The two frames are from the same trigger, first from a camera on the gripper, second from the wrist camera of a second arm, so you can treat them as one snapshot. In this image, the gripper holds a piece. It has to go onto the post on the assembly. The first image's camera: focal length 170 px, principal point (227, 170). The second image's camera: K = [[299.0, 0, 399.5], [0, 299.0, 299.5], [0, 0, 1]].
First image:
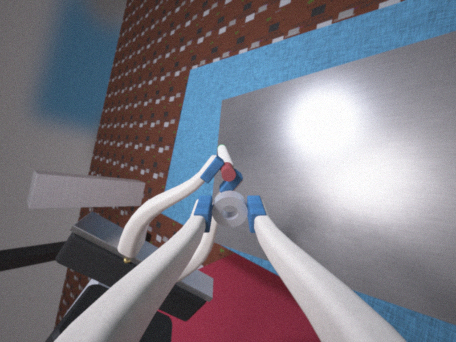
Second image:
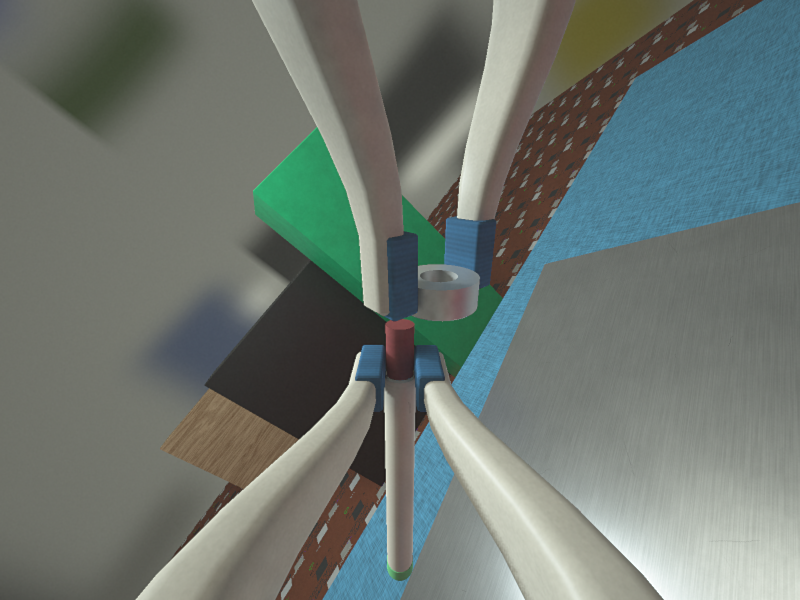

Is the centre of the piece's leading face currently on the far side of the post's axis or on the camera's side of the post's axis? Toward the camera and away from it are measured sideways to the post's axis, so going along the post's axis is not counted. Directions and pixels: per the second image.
Camera's side

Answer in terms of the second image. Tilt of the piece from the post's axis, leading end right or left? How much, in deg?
1° right

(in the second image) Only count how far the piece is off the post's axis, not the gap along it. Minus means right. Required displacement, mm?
11 mm

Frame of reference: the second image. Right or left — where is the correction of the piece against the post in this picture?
Left

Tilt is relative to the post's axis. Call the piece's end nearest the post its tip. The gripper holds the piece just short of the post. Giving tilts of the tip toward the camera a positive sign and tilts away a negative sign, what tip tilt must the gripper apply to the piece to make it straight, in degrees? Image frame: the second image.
+6°

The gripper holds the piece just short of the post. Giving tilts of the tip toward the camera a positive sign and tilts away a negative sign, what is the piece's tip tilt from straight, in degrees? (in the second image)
-6°
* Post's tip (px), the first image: (228, 174)
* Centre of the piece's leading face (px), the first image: (229, 205)
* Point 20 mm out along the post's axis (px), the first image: (231, 186)
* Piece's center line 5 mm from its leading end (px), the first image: (229, 209)
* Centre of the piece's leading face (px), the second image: (437, 304)
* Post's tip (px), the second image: (400, 324)
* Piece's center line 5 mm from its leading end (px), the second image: (438, 286)
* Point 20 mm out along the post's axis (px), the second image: (400, 261)
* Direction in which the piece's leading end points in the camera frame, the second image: [0.02, 0.92, 0.40]
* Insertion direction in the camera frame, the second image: [0.00, 0.96, 0.30]
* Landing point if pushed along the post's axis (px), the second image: (436, 341)
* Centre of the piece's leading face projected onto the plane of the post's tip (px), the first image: (228, 197)
